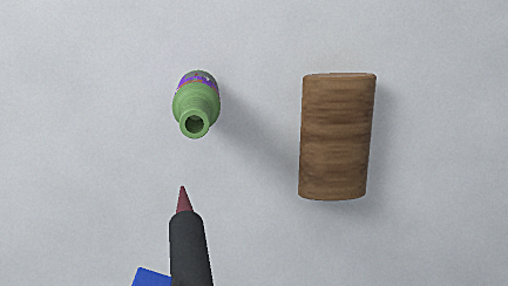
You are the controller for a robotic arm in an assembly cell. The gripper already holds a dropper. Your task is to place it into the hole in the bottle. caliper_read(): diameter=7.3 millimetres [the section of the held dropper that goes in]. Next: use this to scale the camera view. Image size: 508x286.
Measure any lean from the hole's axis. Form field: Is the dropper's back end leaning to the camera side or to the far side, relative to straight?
The back end leans 5.1° to the far side.
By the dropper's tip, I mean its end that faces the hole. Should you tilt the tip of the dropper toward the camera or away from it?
away
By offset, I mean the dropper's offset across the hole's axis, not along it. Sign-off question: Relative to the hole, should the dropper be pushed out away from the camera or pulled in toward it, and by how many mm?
In toward the camera, 14.5 mm
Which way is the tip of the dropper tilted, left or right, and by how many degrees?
Left, 6.3 degrees
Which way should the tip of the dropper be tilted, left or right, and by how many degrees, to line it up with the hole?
Right, 6.3 degrees
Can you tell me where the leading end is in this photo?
[182, 187]
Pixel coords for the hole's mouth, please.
[194, 124]
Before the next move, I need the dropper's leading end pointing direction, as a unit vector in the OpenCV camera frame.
[-0.10, -0.42, 0.90]
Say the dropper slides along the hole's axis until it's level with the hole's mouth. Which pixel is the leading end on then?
[186, 157]
